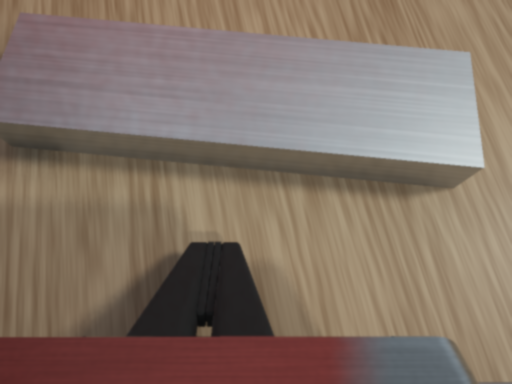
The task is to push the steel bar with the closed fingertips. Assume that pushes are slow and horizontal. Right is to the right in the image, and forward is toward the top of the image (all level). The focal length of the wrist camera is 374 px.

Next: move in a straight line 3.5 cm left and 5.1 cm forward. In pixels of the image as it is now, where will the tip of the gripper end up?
(116, 94)

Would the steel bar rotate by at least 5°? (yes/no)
yes
